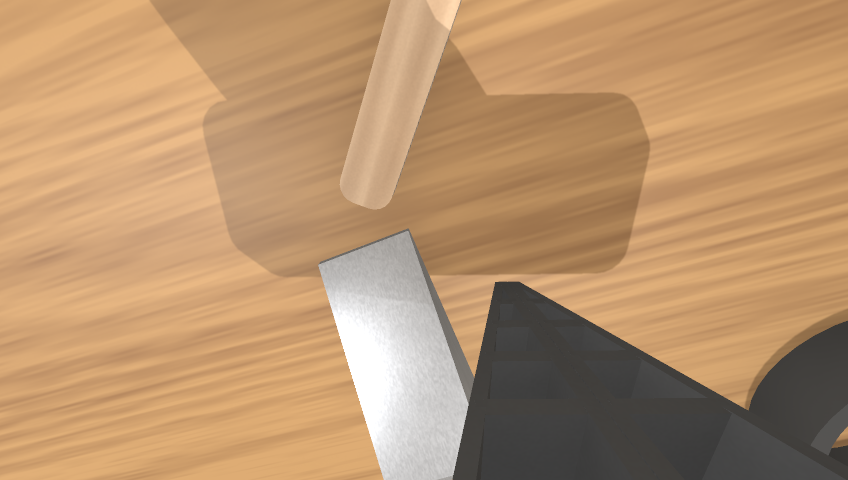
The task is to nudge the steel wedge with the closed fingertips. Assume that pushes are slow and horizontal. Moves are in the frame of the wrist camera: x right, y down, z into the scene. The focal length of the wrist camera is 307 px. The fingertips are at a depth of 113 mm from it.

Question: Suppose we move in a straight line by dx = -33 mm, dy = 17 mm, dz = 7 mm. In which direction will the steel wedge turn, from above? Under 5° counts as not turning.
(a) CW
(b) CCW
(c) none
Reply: b

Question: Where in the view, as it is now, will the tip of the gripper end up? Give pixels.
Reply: [416, 333]

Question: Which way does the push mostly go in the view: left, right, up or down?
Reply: left
